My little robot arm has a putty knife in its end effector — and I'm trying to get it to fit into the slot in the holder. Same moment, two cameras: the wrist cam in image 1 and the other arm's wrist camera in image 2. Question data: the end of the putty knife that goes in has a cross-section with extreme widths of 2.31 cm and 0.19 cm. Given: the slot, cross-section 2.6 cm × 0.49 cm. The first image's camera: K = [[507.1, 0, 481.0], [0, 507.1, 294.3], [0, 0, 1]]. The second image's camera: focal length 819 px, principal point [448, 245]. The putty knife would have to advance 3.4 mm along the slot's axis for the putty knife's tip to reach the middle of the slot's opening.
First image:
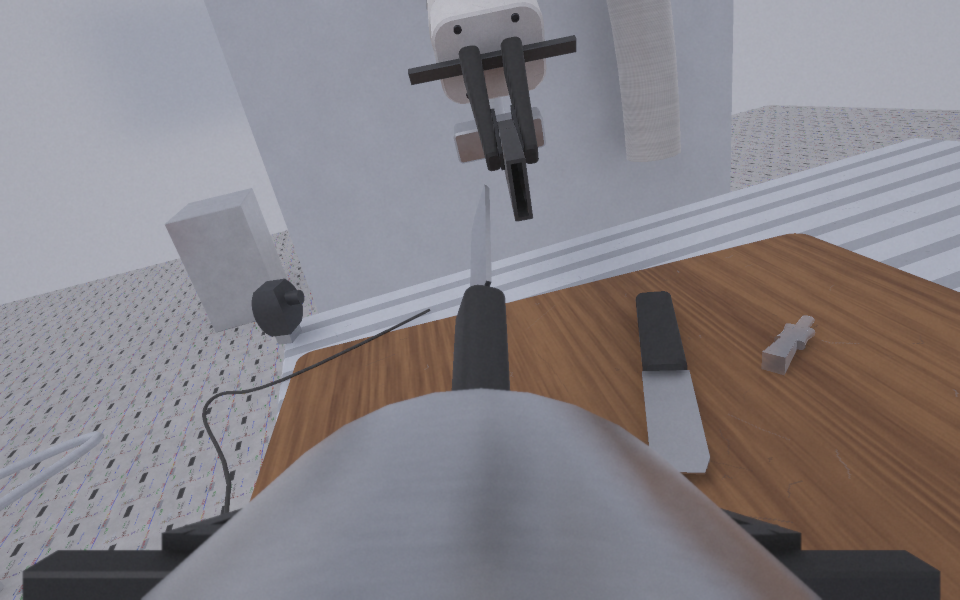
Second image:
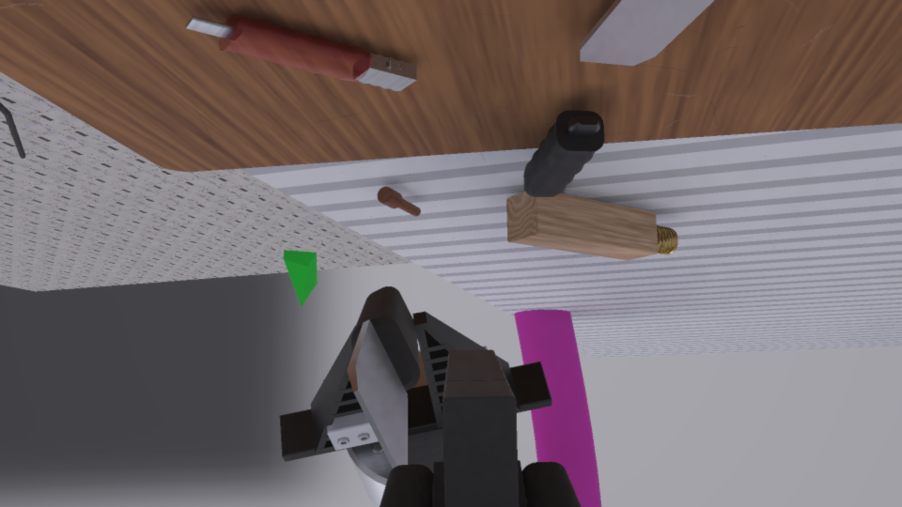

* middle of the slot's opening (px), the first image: [520, 191]
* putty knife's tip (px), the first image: [480, 201]
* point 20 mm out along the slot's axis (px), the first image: [525, 210]
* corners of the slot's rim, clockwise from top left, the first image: [510, 164], [521, 162], [529, 215], [518, 217]
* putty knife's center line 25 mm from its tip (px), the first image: [480, 233]
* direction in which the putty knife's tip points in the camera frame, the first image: [0.00, -0.66, 0.75]
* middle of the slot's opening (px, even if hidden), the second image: [473, 431]
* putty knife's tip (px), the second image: [376, 430]
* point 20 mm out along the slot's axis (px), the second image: [471, 412]
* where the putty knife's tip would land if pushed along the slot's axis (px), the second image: [374, 434]
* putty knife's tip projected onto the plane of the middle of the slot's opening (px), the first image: [479, 197]

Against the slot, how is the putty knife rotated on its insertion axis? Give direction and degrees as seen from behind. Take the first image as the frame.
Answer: Clockwise 25°

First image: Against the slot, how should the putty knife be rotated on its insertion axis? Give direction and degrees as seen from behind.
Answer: Anticlockwise 25°

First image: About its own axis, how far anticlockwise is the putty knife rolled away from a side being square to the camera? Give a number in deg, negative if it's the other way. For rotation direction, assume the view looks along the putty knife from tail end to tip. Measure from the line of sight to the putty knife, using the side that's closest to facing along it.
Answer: -15

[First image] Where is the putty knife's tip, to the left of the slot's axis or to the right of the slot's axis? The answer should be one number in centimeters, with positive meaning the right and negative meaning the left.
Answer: -1.82

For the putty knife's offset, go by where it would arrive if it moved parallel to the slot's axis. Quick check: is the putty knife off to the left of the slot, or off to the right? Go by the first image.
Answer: It's off to the left.

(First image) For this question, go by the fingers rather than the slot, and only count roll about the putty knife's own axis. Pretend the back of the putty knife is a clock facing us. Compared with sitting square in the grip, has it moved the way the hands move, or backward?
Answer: It has moved the way the hands move, 15°.

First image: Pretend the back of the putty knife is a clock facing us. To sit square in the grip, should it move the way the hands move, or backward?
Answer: It should move backward, 15°.

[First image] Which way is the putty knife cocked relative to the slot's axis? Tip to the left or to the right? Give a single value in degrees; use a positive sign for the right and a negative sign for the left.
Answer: 4

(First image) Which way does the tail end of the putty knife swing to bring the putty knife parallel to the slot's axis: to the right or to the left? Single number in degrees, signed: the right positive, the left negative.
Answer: 4

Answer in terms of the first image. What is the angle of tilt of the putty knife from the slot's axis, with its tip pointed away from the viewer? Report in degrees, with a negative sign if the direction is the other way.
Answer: -5

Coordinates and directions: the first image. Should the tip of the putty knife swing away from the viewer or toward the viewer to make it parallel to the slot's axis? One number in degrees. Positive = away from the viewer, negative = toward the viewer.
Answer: 5

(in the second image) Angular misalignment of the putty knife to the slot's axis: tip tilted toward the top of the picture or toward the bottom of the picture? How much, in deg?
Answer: 5° down

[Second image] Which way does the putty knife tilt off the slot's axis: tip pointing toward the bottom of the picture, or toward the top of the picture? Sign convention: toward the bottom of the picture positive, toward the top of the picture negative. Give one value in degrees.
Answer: 5
